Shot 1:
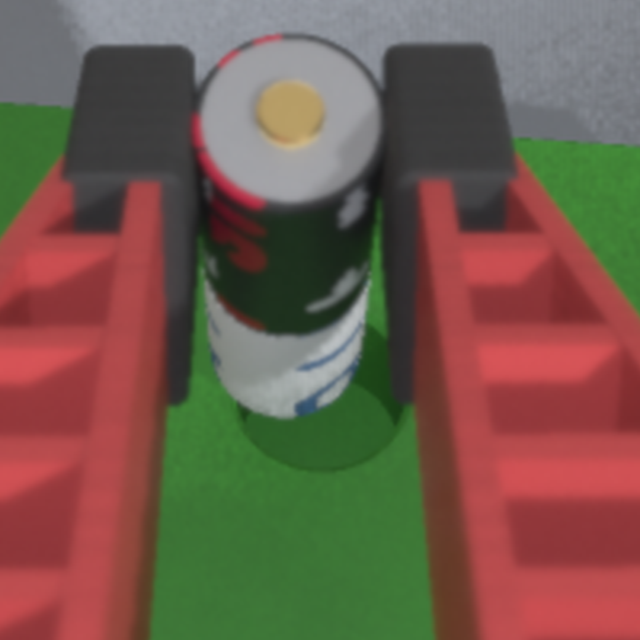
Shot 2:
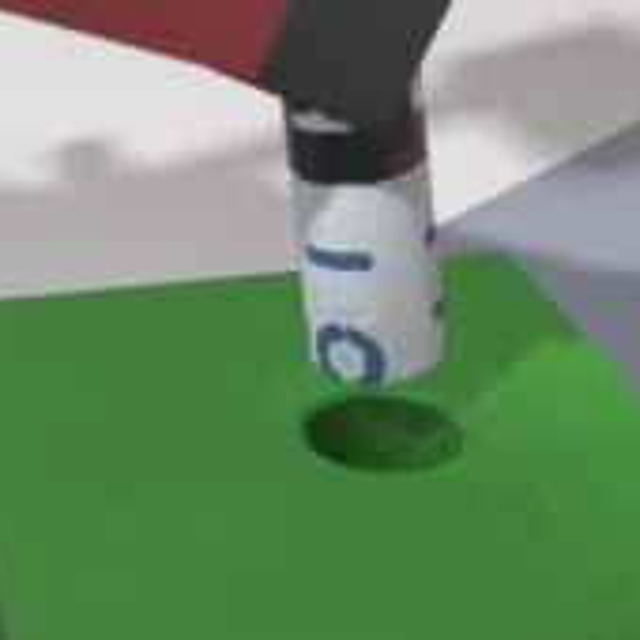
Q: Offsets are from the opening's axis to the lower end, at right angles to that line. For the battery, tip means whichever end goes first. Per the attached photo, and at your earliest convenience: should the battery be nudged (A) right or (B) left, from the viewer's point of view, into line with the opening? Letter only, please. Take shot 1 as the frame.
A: A

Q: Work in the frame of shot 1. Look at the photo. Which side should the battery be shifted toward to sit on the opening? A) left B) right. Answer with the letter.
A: B

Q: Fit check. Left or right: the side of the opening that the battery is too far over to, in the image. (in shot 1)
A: Left

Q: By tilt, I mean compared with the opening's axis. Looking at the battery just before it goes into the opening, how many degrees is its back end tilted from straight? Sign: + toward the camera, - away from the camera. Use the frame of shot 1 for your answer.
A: +8°

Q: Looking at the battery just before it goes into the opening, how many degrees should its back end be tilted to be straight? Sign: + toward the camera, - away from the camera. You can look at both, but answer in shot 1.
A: -8°
